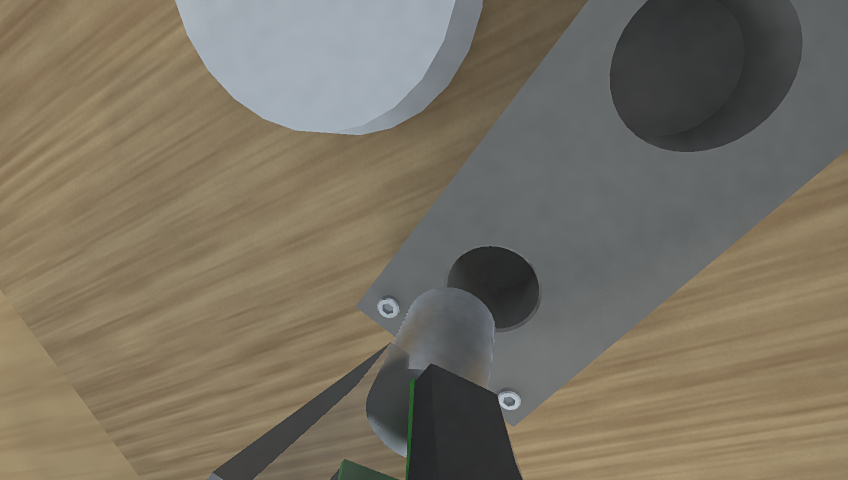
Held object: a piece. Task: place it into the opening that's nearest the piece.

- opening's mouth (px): (491, 290)
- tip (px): (450, 324)
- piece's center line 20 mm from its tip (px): (426, 407)
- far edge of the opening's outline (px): (480, 327)
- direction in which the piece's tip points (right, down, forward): [0.22, -0.37, 0.90]
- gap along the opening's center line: 10.9 mm
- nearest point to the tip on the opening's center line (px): (485, 319)
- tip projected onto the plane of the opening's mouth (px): (461, 295)

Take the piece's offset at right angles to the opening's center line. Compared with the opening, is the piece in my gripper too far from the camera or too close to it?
It's too far from the camera.

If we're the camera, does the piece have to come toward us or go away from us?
toward us

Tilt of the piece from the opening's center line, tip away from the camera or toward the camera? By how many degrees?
toward, 1 degree

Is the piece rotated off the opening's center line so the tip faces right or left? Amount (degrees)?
left, 2 degrees

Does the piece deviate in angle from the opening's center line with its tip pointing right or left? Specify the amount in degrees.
left, 2 degrees
